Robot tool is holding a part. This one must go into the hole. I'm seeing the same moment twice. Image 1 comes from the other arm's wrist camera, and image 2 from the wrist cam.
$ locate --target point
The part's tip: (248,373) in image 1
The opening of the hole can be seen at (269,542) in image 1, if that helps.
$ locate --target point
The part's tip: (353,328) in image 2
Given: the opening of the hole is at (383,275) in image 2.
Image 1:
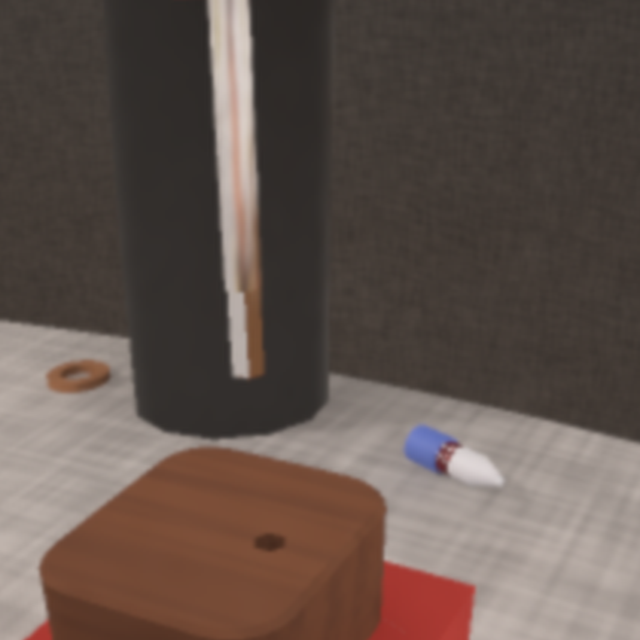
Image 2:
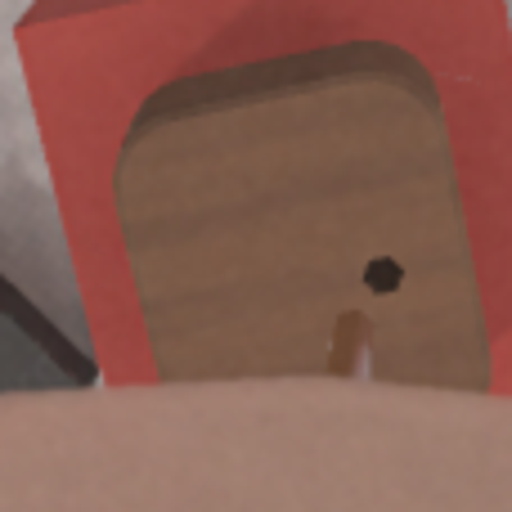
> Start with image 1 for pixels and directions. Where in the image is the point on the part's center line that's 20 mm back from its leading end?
(238,195)
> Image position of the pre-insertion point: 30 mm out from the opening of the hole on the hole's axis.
(263,297)
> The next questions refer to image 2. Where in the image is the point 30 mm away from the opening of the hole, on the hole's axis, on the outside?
(390,369)
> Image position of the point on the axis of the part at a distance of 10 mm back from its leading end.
(350,361)
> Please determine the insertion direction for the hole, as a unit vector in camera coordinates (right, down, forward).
[0.00, -0.35, 0.94]
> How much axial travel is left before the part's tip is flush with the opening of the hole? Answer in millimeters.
20.4 mm
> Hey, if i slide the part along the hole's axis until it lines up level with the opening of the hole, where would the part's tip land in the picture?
(351,268)
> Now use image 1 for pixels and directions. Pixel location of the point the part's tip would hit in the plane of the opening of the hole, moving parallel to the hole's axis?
(254,531)
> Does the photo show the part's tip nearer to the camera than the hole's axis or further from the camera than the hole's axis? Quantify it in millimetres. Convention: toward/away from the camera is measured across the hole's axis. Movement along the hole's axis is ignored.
2.7 mm further
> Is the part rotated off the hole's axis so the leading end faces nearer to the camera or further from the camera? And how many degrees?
1.3° nearer
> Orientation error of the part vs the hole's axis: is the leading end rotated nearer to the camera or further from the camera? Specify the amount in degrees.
1.3° nearer
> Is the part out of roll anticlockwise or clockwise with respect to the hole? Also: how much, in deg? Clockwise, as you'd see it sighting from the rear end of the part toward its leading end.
Can't tell exactly from this view: somewhere between 8.0° clockwise and 20.0° anticlockwise. I'd look again from closer, or from another side.
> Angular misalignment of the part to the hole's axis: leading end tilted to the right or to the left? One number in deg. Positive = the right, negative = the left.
1.3
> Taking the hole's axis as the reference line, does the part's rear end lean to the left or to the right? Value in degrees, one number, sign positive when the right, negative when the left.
-1.3
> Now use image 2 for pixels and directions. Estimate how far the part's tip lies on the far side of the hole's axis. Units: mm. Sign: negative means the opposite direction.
-1.0
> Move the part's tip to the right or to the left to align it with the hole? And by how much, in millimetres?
3.1 mm right
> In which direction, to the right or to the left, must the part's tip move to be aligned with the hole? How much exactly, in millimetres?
3.1 mm right
